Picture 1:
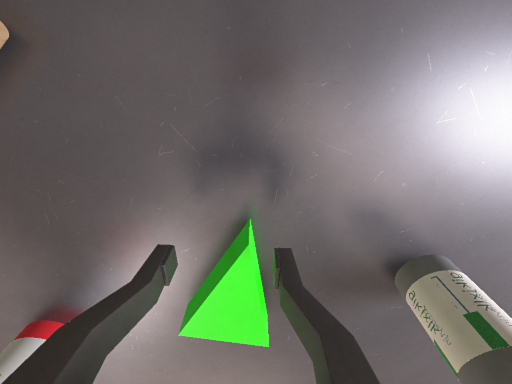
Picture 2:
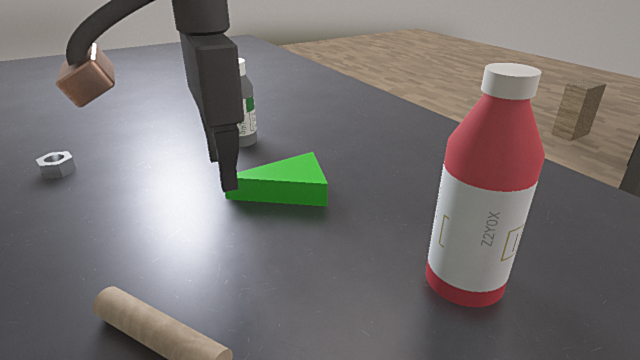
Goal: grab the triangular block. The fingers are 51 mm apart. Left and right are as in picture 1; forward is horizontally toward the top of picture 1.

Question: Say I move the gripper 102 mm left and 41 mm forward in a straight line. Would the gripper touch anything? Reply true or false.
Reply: false
